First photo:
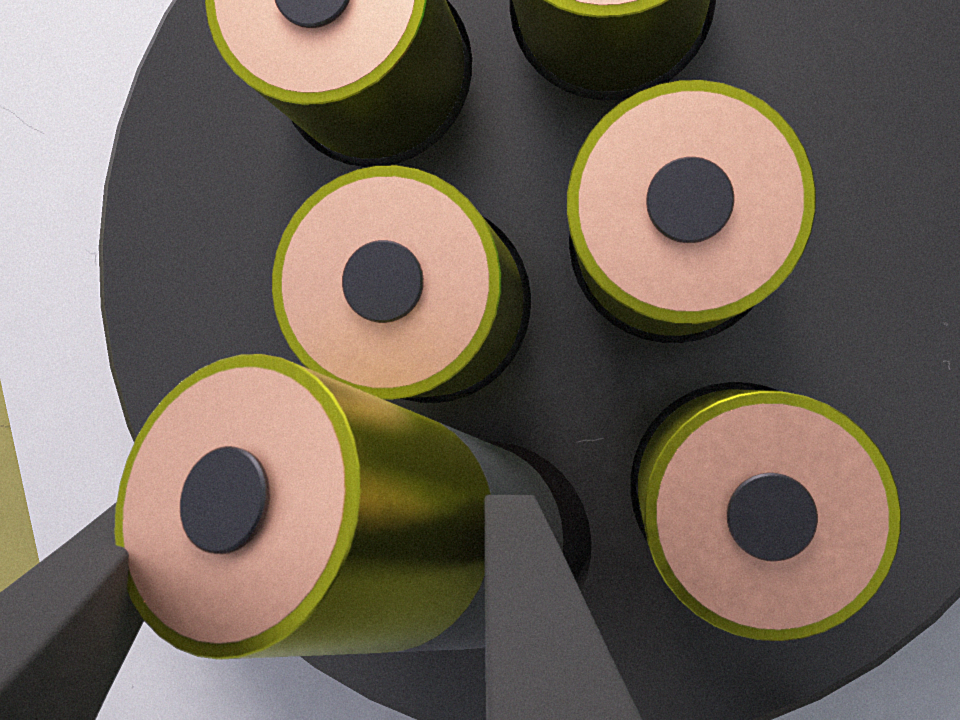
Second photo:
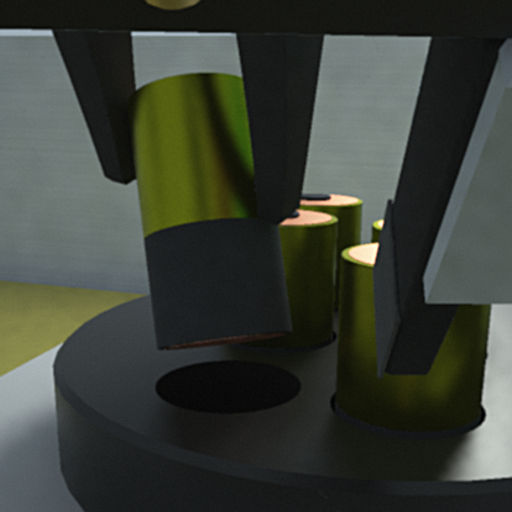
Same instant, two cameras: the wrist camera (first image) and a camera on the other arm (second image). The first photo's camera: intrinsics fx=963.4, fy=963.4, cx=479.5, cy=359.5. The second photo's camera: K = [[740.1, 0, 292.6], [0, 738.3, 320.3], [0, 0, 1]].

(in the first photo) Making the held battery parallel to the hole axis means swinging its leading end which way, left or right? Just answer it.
left
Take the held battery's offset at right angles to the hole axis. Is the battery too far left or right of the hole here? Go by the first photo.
left
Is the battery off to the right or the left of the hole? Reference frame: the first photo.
It's off to the left.
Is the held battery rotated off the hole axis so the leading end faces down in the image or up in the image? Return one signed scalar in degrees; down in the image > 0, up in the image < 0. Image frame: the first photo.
+13
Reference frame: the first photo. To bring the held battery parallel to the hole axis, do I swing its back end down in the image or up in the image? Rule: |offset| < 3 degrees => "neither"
down
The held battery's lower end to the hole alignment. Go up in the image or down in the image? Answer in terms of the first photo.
down
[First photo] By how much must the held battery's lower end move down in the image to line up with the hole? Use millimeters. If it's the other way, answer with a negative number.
+1.5
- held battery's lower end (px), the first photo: (469, 543)
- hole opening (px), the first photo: (488, 543)
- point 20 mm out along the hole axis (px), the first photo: (472, 564)
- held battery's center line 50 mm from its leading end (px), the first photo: (287, 511)
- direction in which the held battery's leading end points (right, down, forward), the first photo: [0.42, 0.24, 0.87]
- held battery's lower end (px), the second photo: (225, 342)
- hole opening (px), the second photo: (228, 384)
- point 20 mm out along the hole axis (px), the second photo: (228, 305)
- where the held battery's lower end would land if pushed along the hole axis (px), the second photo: (225, 381)
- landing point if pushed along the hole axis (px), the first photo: (477, 534)
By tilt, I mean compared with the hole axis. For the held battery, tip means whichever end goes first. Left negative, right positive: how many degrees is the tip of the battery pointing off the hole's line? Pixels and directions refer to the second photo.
7°
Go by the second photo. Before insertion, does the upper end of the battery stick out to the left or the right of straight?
left
